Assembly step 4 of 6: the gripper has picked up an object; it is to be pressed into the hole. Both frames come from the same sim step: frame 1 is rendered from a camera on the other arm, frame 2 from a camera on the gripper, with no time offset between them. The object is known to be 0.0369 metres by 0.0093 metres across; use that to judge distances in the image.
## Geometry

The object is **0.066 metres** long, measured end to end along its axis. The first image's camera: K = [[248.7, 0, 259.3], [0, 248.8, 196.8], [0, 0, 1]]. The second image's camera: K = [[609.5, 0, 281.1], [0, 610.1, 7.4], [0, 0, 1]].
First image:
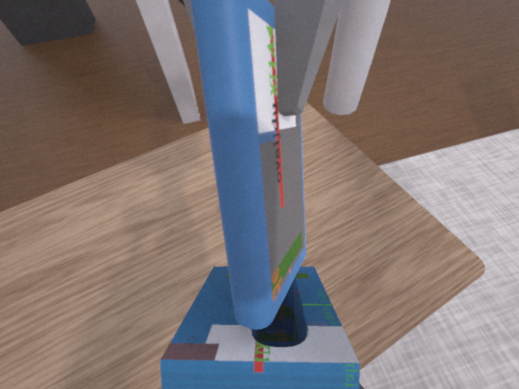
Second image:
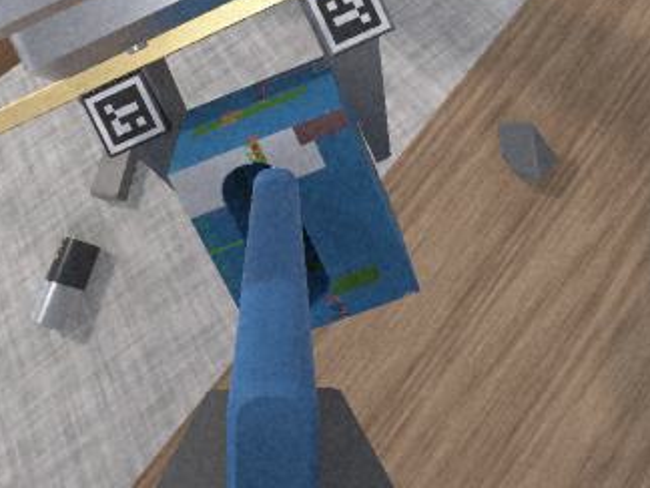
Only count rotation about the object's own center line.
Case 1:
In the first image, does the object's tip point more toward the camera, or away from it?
Away

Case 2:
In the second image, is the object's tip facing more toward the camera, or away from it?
Away

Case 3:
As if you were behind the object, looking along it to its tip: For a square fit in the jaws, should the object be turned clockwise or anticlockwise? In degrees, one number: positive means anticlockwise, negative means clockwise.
0
